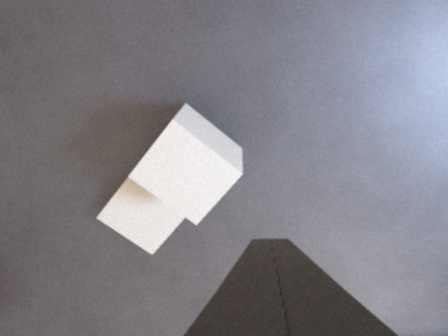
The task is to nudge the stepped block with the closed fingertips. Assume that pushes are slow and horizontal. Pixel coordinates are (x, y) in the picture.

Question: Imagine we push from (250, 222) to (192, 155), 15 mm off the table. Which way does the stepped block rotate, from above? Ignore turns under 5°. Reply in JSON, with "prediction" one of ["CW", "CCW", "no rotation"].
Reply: {"prediction": "CCW"}
